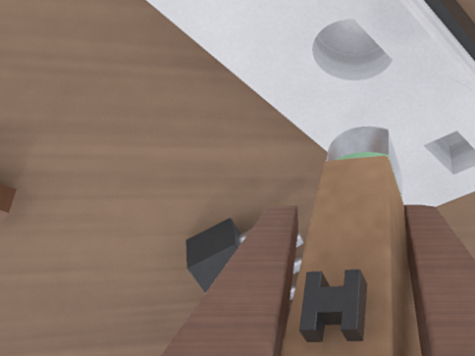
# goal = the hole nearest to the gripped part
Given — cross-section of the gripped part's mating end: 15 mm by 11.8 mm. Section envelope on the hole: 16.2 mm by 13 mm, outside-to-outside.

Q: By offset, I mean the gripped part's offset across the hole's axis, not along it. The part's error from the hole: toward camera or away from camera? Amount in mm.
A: Away from camera, 4.8 mm.
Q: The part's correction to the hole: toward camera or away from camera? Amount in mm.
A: Toward camera, 4.8 mm.
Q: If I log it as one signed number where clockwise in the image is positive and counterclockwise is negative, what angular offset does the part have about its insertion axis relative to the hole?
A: 23°
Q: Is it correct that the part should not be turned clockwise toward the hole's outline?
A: Yes
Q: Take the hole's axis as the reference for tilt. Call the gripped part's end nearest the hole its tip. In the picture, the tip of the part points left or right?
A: right
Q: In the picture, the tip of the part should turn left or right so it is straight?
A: left
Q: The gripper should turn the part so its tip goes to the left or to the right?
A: So the tip goes to the left.
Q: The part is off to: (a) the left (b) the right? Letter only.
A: b
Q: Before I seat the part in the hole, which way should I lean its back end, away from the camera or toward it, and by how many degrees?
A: Toward the camera, by 2 degrees.
